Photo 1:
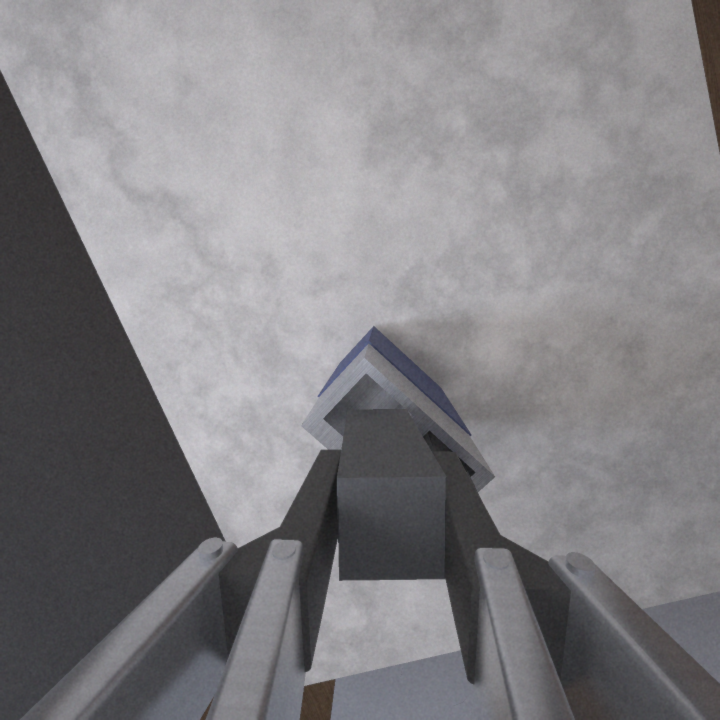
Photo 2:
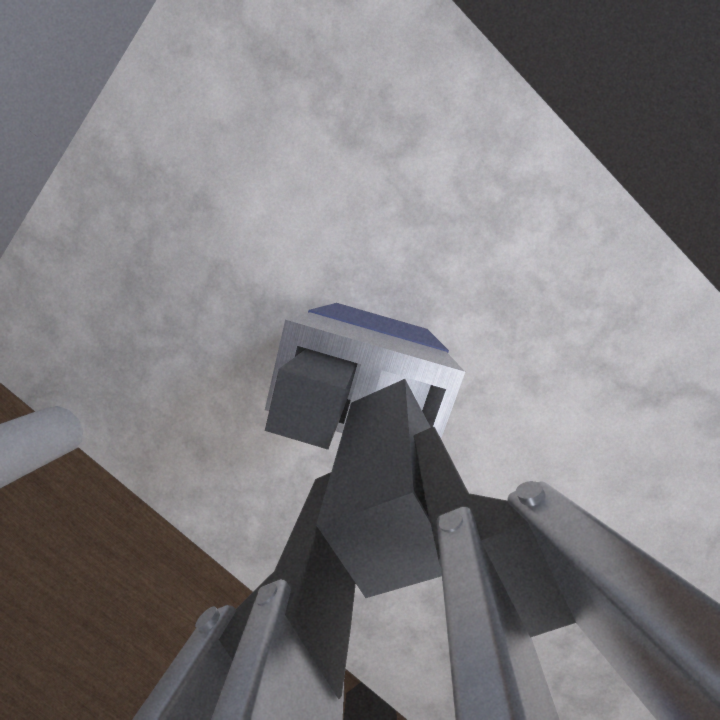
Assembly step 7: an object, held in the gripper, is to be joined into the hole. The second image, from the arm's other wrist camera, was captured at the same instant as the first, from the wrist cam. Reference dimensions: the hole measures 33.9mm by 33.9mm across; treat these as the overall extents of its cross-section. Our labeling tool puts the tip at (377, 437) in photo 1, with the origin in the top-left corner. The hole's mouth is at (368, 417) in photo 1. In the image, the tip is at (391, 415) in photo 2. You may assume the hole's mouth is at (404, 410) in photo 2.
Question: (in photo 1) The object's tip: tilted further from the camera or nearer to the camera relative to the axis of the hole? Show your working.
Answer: If it were straight, the object would be seen about 23° from end-on
It's seen about 18° from end-on
Its back end leans 23 - 18 = 5° nearer to the camera, so its tip points further from the camera
So: further
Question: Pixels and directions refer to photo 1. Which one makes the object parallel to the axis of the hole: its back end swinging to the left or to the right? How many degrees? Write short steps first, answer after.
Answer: Tip at (377, 437)
50 mm back along its center line: (384, 485)
If it were straight, that would be at (374, 497)
The difference has a component of 9.0 px to the right
At about 2.97 px/mm, that's 9.0 / 2.97 = 3.0 mm
Its back end leans asin(3.0 / 50) = 3° that way, so its tip points to the left
So: left, 3 degrees
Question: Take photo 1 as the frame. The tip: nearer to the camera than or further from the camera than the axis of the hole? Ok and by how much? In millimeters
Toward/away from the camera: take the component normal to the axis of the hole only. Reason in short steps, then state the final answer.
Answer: Photo 1: tip at (377, 437), hole at (368, 417)
Photo 2: tip at (391, 415), hole at (404, 410)
Let g be the gap along the axis, d the offset away from photo 1's camera, and s the offset to the right in photo 1
s ≈ 5.4 mm
In photo 1 it looks 8.9 mm out along the axis: 0.35 g + 0.94 d - 0.04 s = 8.9
In photo 2 it looks 1.7 mm out along the axis: 0.35 g - 0.91 d + 0.22 s = 1.7
Solving: g = 13.6 mm, d = 4.7 mm
So: further, 4.7 mm
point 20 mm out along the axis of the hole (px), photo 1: (366, 432)
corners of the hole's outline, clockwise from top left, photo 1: (365, 373), (414, 416), (370, 460), (322, 418)
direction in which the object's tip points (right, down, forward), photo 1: [0.00, -0.09, 1.00]
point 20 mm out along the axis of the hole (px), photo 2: (406, 425)
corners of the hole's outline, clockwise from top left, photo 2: (381, 370), (446, 389), (425, 448), (363, 430)
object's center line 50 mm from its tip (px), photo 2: (389, 484)
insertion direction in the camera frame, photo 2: [0.08, -0.21, 0.98]
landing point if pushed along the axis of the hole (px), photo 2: (390, 405)
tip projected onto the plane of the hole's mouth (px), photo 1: (377, 427)
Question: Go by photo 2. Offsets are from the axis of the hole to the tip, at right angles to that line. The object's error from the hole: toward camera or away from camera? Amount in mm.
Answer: Toward camera, 2.9 mm.
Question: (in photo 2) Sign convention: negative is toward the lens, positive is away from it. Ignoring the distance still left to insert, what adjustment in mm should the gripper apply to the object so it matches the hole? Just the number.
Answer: 2.9
